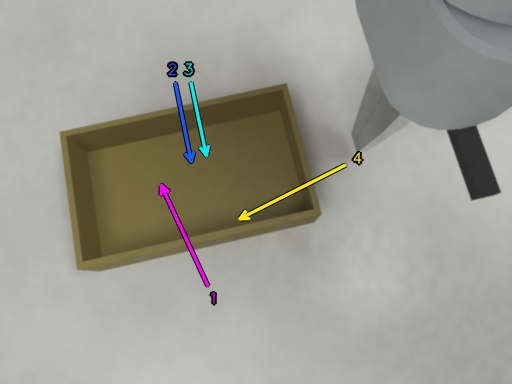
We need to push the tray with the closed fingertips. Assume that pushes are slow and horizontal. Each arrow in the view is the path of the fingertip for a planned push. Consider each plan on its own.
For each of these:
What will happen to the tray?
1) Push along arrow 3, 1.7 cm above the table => It slides, and turns clockwise by about 10° (seen from above).
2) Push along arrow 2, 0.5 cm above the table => It slides along with almost no turn.
